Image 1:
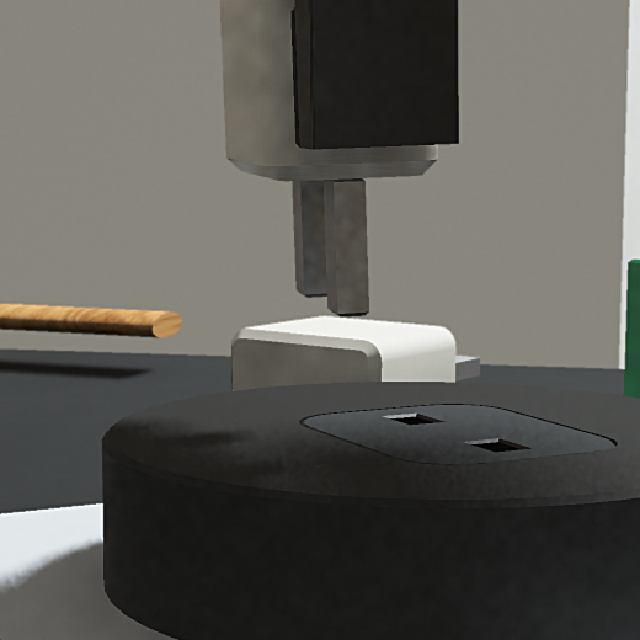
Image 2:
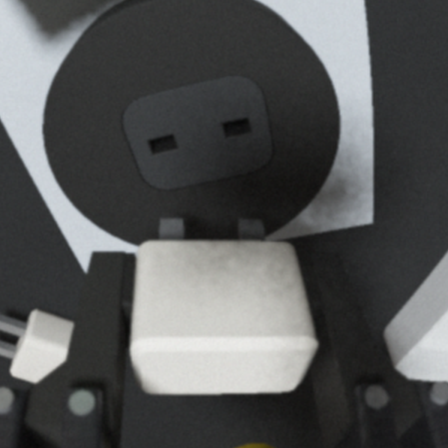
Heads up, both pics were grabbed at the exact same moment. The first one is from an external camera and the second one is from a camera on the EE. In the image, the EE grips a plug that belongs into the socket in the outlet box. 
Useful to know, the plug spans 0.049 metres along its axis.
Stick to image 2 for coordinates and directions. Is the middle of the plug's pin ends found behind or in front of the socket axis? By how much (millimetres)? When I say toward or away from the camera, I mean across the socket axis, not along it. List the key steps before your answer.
Image 2: tip at (210, 222), socket at (199, 136)
Image 1: tip at (330, 304), socket at (453, 431)
Let g be the gap along the axis, d the offset away from image 2's camera, and s the offset to the right in image 2
s ≈ 0.7 mm
In image 2 it looks 24.4 mm out along the axis: 0.46 g + 0.89 d = 24.4
In image 1 it looks 16.5 mm out along the axis: 0.98 g - 0.07 d - 0.17 s = 16.5
Solving: g = 18.2 mm, d = 18.0 mm
Final answer: 18.0 mm behind
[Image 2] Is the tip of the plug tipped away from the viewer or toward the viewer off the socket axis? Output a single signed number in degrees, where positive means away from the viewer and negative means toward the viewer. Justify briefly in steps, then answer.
If it were straight, the plug would be seen about 39° from end-on
It's seen about 41° from end-on
Its rear end leans 41 - 39 = 2° away from the viewer, so its tip points toward the viewer
Final answer: -2
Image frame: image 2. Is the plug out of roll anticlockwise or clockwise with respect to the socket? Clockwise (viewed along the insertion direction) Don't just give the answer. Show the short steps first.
Across its tip, its midline runs from (160, 222) to (260, 223)
Matched to the socket, that would run from (162, 232) to (260, 213)
So it's rolled about 16° clockwise
Final answer: clockwise
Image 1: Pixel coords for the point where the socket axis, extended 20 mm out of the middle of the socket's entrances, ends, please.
(455, 285)
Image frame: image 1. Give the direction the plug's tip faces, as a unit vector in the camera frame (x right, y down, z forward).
[0.03, 0.99, 0.16]
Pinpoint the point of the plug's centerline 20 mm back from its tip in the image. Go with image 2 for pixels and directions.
(215, 275)
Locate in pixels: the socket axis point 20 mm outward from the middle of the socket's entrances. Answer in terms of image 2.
(203, 172)
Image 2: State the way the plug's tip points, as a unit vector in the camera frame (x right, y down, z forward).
[0.00, -0.77, 0.64]
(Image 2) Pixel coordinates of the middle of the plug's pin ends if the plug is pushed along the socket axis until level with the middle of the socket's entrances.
(207, 187)
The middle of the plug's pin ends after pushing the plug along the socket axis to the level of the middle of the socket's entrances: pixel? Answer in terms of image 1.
(330, 439)
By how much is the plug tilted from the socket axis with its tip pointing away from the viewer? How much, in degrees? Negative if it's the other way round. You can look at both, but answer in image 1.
1
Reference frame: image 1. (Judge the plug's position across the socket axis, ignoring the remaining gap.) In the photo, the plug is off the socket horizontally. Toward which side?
The left side
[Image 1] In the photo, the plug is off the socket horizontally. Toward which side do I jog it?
The right side
